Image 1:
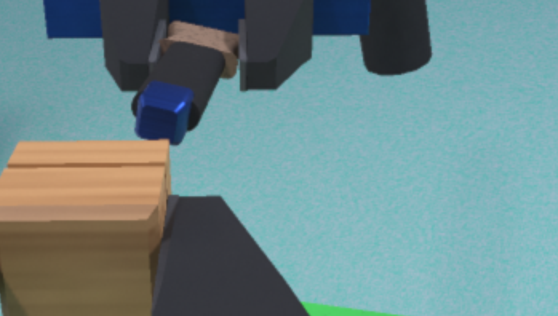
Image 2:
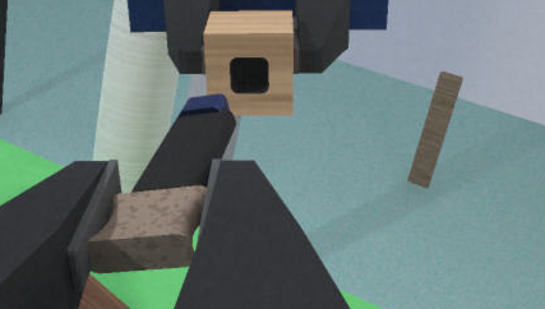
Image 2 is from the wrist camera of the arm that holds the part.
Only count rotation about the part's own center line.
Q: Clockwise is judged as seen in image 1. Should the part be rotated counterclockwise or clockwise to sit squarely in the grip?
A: Counterclockwise

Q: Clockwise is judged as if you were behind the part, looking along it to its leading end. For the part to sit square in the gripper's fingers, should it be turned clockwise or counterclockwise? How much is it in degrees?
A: Clockwise, 11 deg

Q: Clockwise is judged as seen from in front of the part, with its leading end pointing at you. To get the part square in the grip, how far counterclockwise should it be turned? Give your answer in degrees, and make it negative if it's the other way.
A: 11

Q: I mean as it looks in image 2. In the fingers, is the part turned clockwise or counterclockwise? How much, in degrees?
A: Counterclockwise, 11 deg
